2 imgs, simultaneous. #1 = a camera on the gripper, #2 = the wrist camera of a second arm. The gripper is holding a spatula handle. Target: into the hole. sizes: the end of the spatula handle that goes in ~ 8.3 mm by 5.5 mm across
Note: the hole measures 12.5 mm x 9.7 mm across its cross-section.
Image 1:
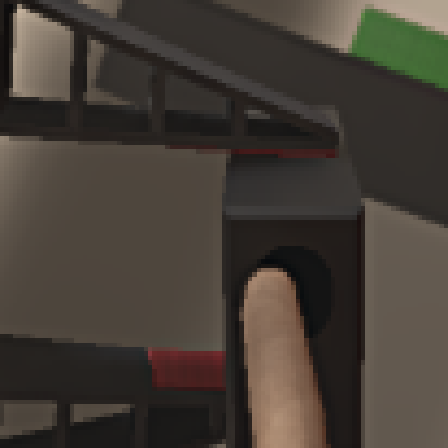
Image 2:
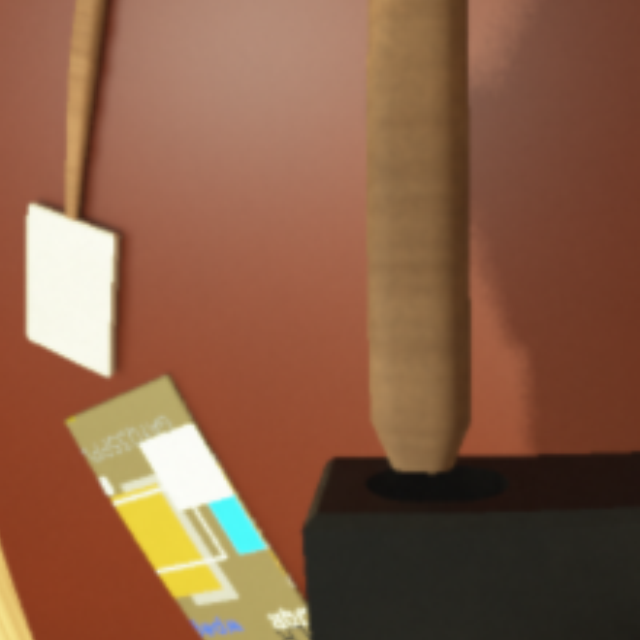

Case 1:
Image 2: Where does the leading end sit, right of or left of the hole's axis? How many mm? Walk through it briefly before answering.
Leading end at (422, 466), hole at (437, 482)
Gap along the axis ≈ 2.6 mm
Pushed straight in, it lands at (422, 495)
Its miss has a component of 14.6 px left
Scale that way ≈ 11.73 px/mm
Offset = 14.6 / 11.73 = 1.2 mm
Answer: left, 1.2 mm
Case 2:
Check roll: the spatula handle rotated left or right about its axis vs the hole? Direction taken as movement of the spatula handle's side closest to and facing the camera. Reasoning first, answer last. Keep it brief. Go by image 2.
Across its leading end, its midline runs from (393, 465) to (452, 467)
Matched to the hole, that would run from (392, 466) to (452, 465)
So it's rolled about 11° left
Answer: left
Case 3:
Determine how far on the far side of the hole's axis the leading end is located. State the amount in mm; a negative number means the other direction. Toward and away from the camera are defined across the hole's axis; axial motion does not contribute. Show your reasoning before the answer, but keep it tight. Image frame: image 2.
Image 2: leading end at (422, 466), hole at (437, 482)
Image 1: leading end at (266, 291), hole at (292, 294)
Let g be the gap along the axis, d the offset away from image 2's camera, and s the offset to the right in image 2
s ≈ -1.2 mm
In image 2 it looks 1.4 mm out along the axis: 0.94 g + 0.33 d = 1.4
In image 1 it looks -3.0 mm across the axis (right is positive): 1.0 d - 0.06 s = -3.0
Solving: g = 2.6 mm, d = -3.1 mm
Answer: -3.1
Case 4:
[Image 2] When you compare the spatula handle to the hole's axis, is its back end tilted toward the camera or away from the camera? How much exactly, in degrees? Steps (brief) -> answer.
If it were straight, the spatula handle would be seen about 72° from end-on
It's seen about 74° from end-on
Its back end leans 74 - 72 = 2° away from the camera, so its leading end points toward the camera
Answer: away, 2°
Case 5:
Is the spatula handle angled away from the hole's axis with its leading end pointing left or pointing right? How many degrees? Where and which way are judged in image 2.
right, 1°
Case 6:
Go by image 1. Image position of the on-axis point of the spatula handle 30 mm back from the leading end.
(282, 390)
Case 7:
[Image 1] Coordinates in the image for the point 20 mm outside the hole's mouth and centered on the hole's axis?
(296, 356)
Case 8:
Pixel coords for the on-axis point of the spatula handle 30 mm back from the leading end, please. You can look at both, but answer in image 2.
(417, 99)
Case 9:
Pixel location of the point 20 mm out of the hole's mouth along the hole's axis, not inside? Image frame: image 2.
(436, 252)
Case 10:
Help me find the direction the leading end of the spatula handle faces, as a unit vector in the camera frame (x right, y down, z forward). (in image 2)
[0.01, 1.00, 0.06]
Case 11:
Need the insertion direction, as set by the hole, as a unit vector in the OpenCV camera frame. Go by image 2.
[-0.01, 0.99, 0.11]
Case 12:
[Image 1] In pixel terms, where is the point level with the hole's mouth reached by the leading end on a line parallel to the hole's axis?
(266, 285)
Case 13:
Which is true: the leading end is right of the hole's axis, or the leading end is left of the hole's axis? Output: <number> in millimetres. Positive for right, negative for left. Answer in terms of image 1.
-3.1
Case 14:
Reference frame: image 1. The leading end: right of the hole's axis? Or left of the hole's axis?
left
